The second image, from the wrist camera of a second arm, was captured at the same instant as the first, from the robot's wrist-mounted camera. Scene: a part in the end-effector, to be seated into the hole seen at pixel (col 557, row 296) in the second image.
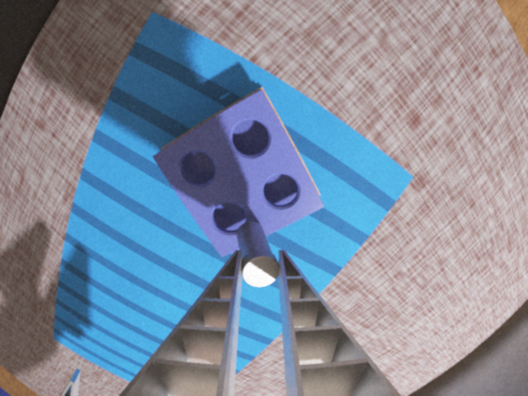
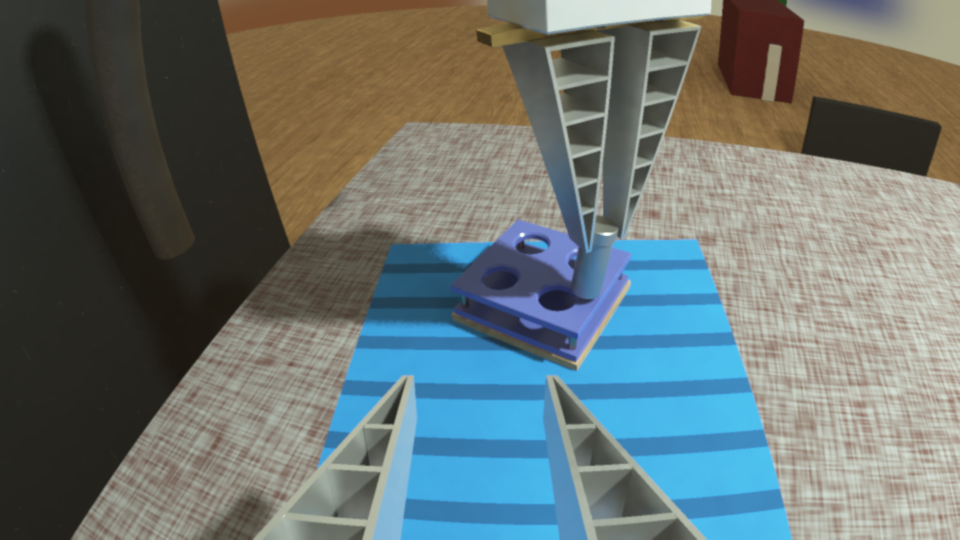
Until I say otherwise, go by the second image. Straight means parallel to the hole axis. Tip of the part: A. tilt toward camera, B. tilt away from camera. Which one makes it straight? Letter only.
B
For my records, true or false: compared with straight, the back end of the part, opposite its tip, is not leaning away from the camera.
False
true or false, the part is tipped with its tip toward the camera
true
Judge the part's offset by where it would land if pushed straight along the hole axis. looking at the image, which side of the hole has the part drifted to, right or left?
right
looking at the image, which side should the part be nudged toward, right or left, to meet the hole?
left
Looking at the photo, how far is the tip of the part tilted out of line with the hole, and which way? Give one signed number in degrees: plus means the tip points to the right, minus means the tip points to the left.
-8°
